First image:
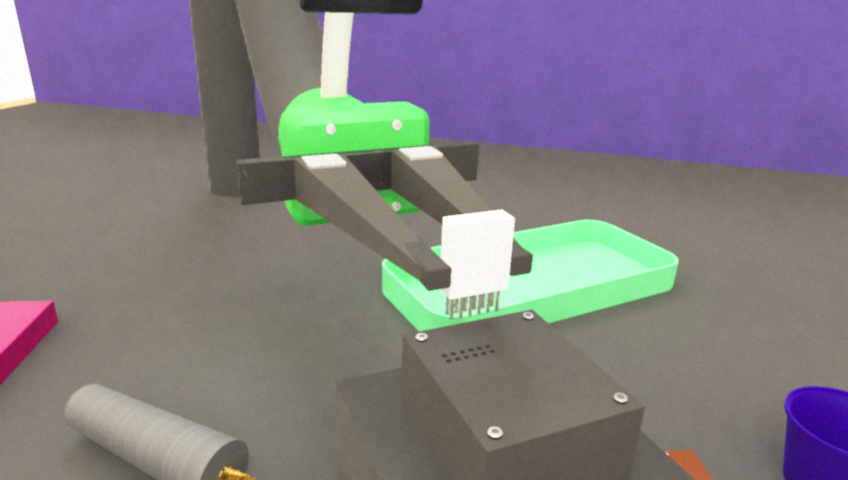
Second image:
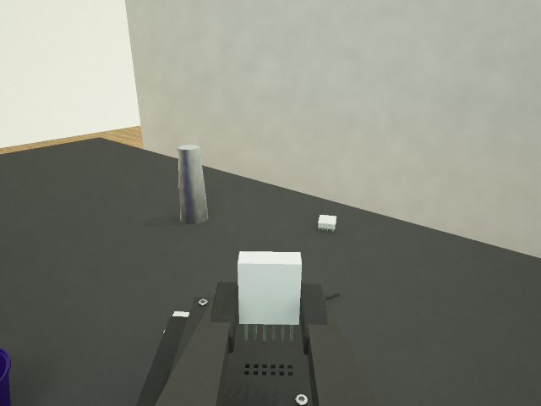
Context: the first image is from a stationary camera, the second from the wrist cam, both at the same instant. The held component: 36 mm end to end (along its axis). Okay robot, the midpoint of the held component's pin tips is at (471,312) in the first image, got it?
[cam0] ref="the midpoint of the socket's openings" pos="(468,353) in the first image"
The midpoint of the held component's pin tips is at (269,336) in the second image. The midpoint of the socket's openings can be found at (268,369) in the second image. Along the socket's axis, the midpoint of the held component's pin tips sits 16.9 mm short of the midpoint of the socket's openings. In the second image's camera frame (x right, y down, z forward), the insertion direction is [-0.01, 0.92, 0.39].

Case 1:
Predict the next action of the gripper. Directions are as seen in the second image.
It's lined up and straight, so slide it straight in.

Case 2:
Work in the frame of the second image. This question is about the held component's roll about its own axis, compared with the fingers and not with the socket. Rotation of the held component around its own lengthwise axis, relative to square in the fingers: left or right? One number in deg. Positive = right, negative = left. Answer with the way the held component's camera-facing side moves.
0
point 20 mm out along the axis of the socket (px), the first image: (472,304)
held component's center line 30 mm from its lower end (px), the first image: (477,233)
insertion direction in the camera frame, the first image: [-0.03, 0.92, 0.40]
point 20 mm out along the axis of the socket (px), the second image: (269,330)
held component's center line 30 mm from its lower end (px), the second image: (269,270)
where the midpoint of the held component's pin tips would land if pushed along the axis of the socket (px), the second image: (268,369)
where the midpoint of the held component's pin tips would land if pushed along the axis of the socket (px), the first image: (468,353)
